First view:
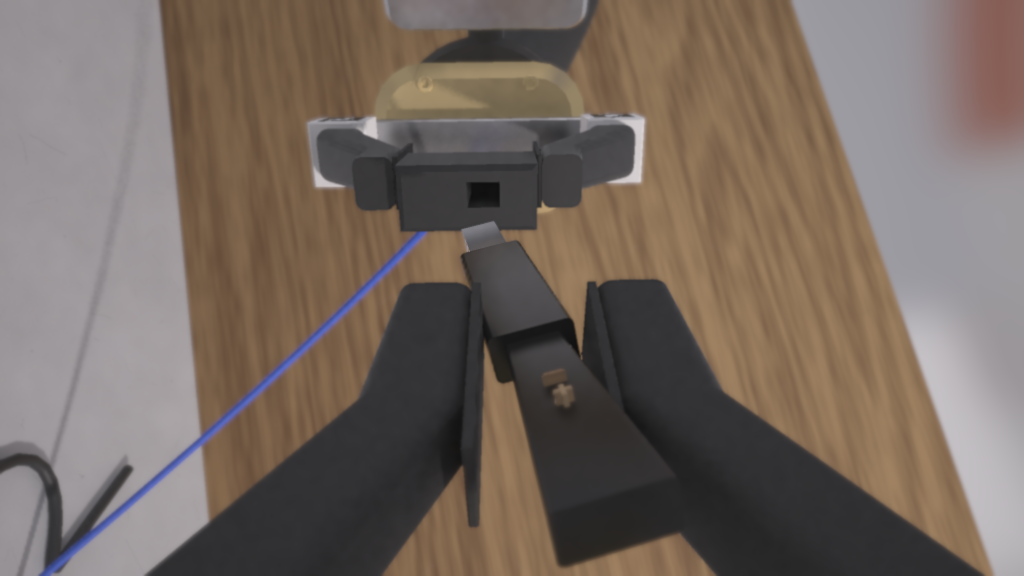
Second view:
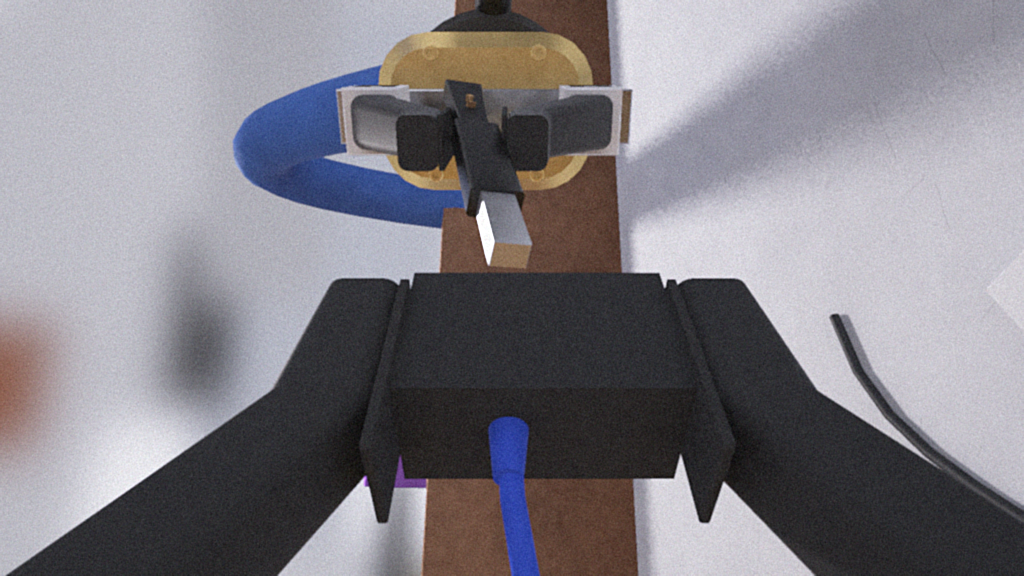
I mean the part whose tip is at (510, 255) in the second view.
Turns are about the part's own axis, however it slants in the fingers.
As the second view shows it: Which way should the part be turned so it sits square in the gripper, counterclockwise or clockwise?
Counterclockwise

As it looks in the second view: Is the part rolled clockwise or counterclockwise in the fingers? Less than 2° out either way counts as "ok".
Clockwise
